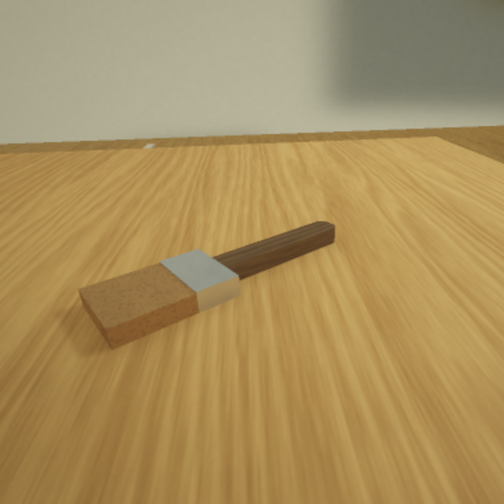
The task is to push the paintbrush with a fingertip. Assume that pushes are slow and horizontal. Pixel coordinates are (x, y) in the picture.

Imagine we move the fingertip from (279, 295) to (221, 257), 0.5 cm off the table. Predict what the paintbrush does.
It slides, and turns counterclockwise by about 30° (seen from above).
